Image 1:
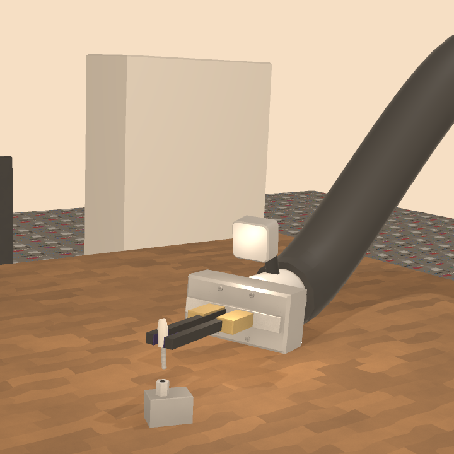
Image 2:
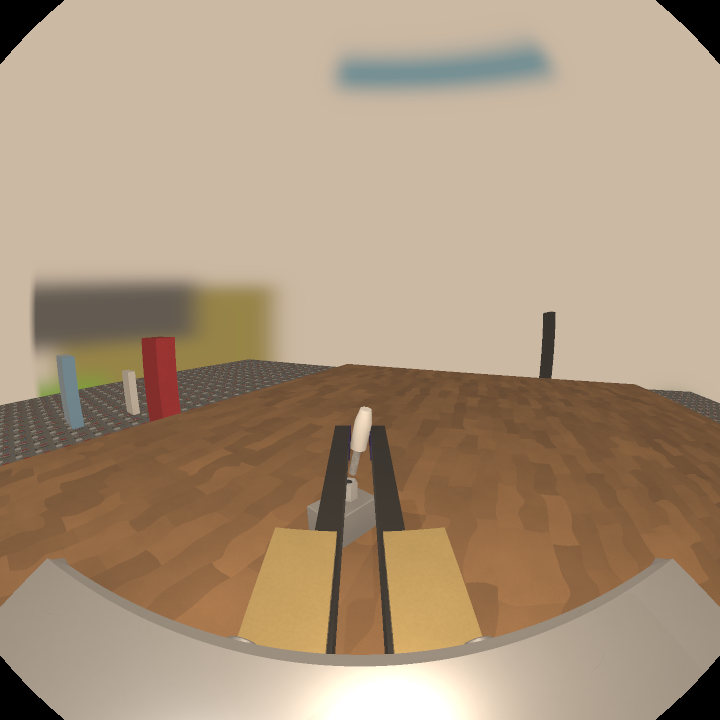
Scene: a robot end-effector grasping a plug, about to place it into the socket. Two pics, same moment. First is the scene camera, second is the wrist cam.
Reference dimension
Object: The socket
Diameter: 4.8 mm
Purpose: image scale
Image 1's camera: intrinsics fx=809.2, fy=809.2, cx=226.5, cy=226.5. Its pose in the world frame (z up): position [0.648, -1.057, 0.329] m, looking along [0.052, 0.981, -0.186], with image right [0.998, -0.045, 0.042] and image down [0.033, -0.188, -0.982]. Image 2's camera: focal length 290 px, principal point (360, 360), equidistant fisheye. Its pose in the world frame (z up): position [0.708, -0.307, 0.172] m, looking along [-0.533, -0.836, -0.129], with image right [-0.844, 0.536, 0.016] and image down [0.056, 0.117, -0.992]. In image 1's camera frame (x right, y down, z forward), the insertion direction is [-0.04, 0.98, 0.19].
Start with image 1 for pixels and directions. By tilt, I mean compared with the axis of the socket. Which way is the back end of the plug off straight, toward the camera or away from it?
Away from the camera, by 11°.
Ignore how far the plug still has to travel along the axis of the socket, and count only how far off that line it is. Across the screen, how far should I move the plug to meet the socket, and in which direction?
1 mm to the left
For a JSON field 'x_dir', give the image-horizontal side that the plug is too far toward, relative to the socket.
right
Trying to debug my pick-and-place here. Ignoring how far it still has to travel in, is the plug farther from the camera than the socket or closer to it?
Farther
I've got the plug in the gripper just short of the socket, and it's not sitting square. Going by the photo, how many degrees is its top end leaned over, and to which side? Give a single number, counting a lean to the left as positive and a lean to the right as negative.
4°
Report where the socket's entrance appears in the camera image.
(162, 381)
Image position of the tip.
(164, 368)
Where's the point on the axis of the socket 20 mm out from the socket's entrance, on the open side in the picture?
(163, 357)
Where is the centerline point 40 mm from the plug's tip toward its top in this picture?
(162, 319)
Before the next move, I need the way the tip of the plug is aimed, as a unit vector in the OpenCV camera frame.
[0.04, 1.00, 0.00]
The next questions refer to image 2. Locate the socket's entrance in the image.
(348, 481)
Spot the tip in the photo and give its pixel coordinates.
(352, 473)
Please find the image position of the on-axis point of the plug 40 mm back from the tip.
(365, 410)
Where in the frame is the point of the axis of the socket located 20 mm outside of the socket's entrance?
(348, 451)
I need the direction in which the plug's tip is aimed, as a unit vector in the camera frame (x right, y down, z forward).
[-0.18, 0.95, 0.25]
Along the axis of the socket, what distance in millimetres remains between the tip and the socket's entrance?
9 mm
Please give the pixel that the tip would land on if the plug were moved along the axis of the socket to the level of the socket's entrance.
(352, 486)
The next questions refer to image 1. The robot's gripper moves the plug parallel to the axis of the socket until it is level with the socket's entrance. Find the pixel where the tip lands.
(163, 378)
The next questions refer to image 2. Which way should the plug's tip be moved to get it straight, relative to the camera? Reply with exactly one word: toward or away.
toward
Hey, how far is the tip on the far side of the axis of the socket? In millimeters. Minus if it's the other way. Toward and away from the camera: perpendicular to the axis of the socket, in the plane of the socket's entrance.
-5
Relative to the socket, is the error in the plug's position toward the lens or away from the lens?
Toward the lens
